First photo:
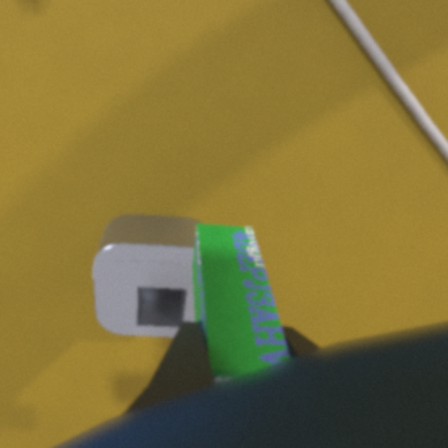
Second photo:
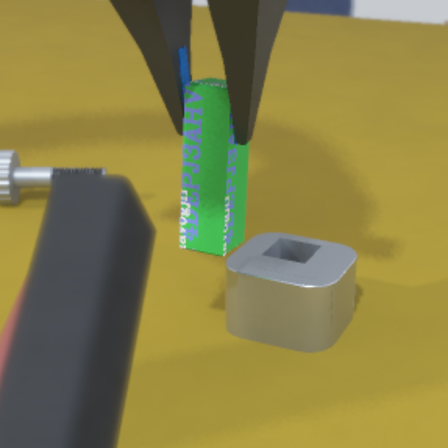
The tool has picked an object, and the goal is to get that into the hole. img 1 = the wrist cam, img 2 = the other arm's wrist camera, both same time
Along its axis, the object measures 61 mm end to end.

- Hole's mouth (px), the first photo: (161, 307)
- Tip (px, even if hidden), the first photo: (220, 246)
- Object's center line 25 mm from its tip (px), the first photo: (228, 294)
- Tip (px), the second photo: (212, 246)
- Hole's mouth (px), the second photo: (292, 250)
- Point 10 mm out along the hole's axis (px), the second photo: (293, 227)
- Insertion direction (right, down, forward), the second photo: [-0.08, 0.94, 0.33]
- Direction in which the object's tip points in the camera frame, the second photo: [-0.10, 0.96, 0.26]
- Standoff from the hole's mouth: 13 mm
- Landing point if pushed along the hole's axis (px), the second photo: (212, 277)
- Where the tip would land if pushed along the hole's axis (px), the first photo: (216, 230)
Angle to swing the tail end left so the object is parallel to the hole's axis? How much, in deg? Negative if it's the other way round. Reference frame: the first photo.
-0.9
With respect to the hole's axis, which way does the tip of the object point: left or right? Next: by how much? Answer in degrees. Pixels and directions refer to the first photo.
0.9 deg right
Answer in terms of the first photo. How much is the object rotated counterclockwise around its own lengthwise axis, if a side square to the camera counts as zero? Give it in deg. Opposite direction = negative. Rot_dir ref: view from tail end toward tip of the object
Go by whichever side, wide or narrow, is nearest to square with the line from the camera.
-16.0
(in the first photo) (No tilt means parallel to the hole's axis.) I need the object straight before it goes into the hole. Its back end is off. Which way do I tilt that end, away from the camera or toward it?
Toward the camera.
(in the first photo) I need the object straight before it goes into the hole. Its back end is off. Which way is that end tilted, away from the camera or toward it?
Away from the camera.
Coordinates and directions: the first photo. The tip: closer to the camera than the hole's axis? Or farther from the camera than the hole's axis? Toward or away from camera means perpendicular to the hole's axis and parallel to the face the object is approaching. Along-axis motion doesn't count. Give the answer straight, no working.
Closer
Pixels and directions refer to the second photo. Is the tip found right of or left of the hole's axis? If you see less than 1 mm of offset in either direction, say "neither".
Left
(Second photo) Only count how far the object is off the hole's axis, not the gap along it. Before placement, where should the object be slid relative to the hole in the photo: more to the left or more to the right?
It should be slid more to the right.
